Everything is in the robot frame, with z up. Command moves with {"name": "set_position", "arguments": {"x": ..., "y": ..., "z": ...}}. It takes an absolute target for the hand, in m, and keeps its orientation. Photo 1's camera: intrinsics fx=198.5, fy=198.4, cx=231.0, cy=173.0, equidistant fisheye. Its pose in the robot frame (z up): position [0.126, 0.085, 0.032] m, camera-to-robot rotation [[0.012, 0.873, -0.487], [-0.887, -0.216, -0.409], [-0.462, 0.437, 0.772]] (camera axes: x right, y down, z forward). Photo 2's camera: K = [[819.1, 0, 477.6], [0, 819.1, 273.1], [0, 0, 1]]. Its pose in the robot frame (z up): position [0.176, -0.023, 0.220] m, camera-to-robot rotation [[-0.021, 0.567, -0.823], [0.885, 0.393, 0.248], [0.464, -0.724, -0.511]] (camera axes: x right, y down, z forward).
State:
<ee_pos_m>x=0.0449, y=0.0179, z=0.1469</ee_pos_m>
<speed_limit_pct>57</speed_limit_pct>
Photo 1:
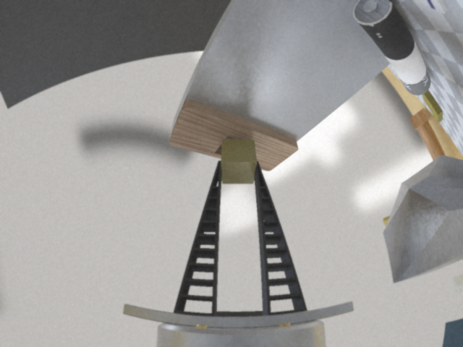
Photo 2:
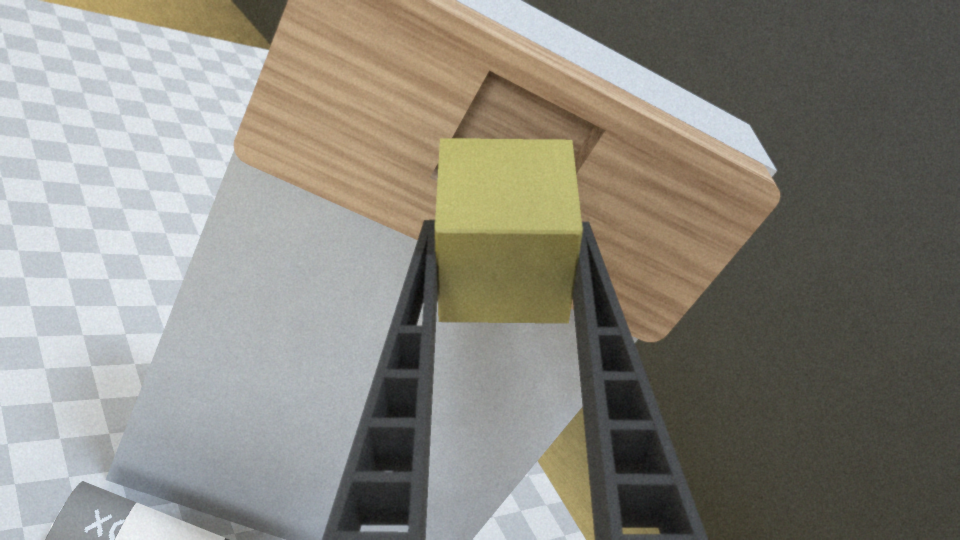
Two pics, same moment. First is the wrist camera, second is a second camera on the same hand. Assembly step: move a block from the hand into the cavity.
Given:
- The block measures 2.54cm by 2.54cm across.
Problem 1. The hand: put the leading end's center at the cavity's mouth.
{"name": "set_position", "arguments": {"x": 0.0394, "y": 0.0179, "z": 0.1521}}

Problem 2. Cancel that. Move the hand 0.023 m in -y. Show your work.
Now at x=0.0449, y=0.0179, z=0.1469
Move by x=0.0000, y=-0.0230, z=0.0000
x: 0.0449 + 0.0000 = 0.0449
y: 0.0179 - 0.0230 = -0.0051
z: 0.1469 + 0.0000 = 0.1469
Answer: {"name": "set_position", "arguments": {"x": 0.0449, "y": -0.0051, "z": 0.1469}}
